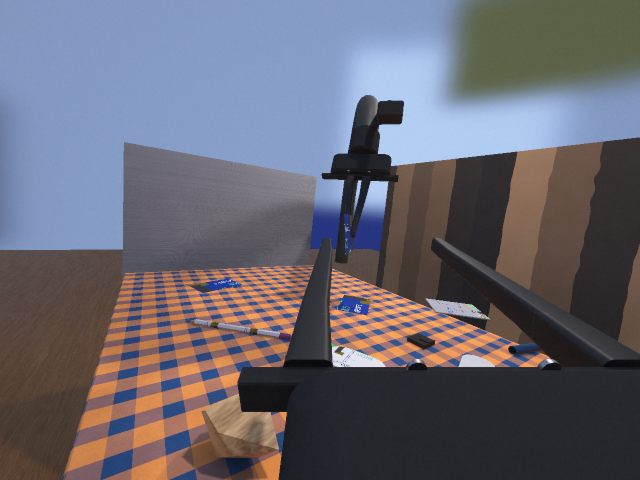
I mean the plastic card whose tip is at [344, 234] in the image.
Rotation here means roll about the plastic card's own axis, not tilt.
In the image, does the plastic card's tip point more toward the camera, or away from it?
toward
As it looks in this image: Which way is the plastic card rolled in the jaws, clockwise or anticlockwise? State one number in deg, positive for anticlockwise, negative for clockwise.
+7
